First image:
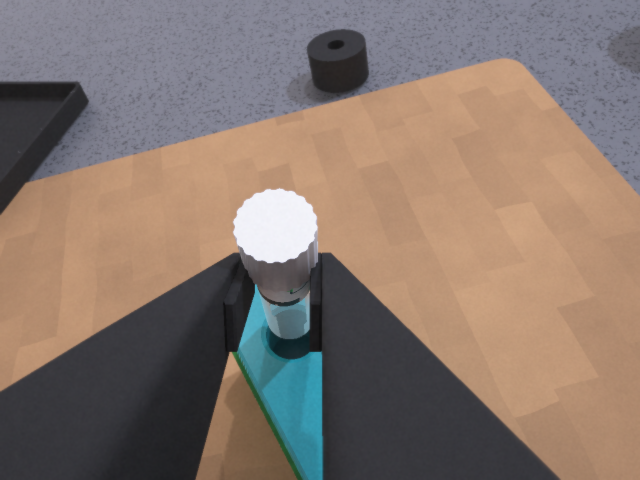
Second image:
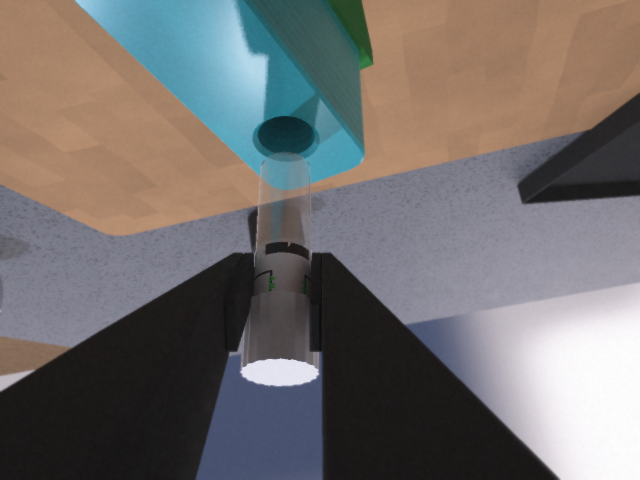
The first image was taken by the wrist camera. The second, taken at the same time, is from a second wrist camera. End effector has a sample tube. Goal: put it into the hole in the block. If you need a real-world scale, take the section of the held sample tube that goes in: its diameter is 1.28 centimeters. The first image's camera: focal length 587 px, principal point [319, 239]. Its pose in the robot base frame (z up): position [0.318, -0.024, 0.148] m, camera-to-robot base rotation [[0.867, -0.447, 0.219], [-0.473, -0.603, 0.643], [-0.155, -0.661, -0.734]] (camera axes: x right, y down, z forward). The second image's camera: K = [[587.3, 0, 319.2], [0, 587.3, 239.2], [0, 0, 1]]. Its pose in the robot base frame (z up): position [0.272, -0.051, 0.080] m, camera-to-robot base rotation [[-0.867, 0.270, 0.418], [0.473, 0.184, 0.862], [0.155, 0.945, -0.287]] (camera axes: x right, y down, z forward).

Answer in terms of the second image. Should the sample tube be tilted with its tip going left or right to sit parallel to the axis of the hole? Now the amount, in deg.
0 deg
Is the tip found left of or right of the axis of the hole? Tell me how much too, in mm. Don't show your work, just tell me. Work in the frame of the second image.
Right, 0.2 mm
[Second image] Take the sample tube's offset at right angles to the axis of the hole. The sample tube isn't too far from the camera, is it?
Yes, it is.
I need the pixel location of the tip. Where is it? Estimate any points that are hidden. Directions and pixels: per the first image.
[290, 317]
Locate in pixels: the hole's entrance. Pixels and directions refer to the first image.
[291, 332]
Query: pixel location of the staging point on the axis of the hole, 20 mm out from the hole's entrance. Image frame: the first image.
[288, 308]
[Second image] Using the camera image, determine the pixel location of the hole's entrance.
[286, 140]
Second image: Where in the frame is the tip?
[285, 166]
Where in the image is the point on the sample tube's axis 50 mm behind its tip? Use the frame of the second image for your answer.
[280, 353]
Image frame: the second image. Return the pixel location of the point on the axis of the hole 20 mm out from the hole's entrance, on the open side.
[283, 203]
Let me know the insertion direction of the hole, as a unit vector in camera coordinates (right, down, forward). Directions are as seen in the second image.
[0.00, -0.84, 0.54]
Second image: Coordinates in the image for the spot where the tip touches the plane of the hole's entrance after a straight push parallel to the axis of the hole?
[286, 145]
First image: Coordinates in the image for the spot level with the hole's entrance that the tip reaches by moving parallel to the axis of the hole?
[291, 325]
